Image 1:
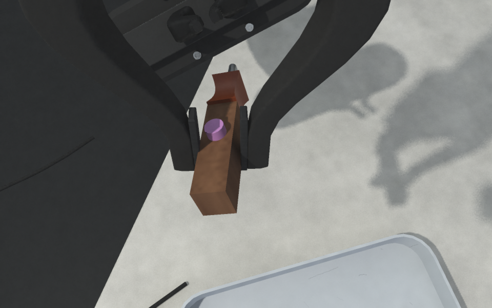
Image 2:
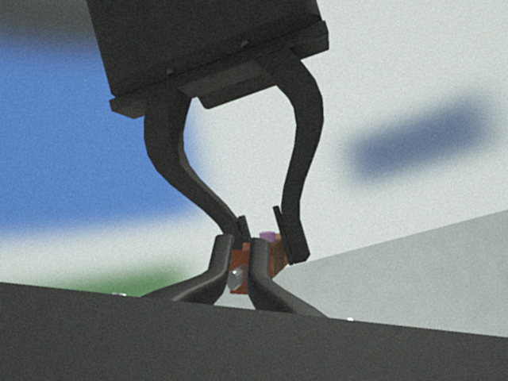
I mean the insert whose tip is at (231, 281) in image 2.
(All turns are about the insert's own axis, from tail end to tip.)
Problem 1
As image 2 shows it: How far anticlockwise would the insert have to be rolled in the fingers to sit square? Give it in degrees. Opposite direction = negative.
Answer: 15

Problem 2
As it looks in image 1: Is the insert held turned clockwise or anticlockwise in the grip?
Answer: anticlockwise

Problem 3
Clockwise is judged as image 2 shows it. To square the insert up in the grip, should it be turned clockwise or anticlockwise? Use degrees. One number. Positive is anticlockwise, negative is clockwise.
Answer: 15
